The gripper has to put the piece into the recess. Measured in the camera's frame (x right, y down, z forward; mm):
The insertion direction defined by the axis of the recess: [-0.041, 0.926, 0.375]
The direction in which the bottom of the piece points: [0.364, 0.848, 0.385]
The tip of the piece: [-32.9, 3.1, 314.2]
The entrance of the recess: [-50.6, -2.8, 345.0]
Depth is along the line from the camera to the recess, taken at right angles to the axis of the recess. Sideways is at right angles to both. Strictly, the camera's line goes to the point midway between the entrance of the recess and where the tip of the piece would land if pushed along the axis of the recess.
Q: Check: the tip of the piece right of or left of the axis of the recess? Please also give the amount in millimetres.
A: 13.6 mm right
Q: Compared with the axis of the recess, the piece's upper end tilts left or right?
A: left
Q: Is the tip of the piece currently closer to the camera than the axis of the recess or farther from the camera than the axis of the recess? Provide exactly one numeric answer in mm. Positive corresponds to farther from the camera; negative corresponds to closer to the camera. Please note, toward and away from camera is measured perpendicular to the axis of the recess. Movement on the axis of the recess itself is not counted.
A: -32.7
